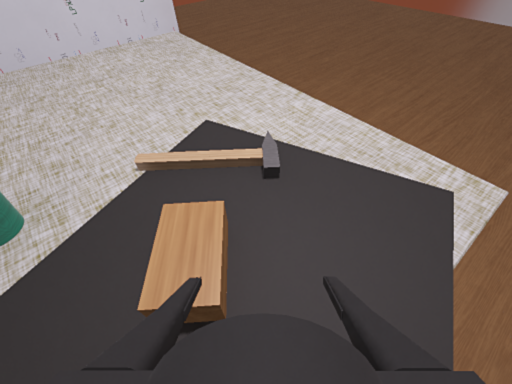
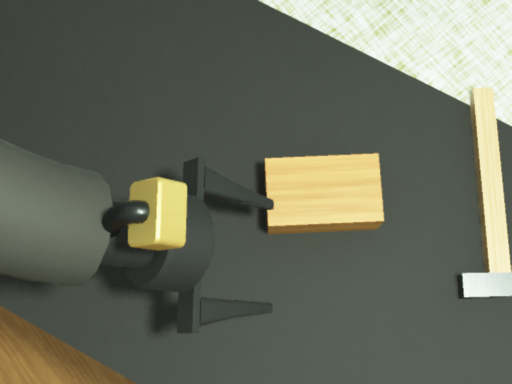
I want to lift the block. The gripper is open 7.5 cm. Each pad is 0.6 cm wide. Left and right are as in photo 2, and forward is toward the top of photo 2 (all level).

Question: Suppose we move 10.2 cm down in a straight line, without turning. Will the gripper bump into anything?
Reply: Yes
